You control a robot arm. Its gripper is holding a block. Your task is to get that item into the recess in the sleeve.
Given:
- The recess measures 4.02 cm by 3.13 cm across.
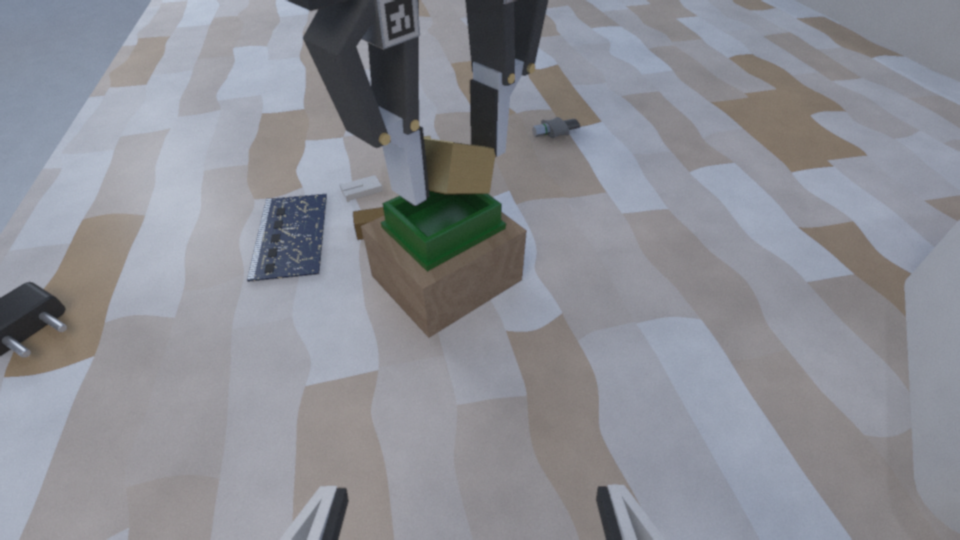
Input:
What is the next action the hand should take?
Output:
Tilt the block's upper end 11 deg left and 31 deg toward the camera, pivoting on its lower end. Turn it 16 deg clockwise, as seen from its upper end. Shift the block 2.0 mm left and 4.6 mm away from the camera. Then push it straight in.
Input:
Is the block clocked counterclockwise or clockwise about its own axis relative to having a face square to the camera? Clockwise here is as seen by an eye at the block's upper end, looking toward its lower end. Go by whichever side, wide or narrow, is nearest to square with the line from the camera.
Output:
Clockwise
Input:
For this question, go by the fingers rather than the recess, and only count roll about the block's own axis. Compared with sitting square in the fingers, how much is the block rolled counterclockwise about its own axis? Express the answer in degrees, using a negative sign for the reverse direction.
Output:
13
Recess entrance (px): (442, 202)
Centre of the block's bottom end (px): (445, 188)
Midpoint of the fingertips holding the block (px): (451, 169)
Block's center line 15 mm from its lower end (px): (448, 158)
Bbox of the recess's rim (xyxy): [394, 175, 489, 233]
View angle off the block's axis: 85 deg
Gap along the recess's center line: 12.4 mm
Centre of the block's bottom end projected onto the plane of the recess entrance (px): (446, 208)
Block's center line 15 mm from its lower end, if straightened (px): (443, 163)
